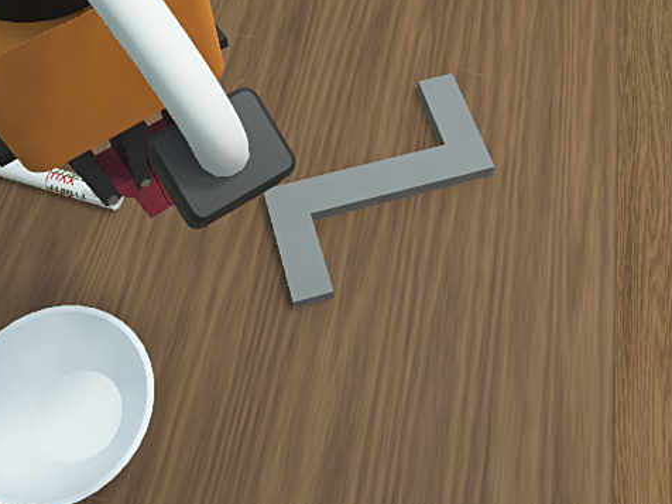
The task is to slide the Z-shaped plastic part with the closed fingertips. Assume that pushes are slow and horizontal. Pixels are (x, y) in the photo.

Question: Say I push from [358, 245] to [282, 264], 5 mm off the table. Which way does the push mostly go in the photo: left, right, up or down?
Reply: left

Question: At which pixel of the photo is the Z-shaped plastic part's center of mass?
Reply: [378, 182]

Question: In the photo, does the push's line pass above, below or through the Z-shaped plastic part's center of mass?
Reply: Below it

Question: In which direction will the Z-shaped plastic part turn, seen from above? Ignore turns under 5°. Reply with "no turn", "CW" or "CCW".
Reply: CW
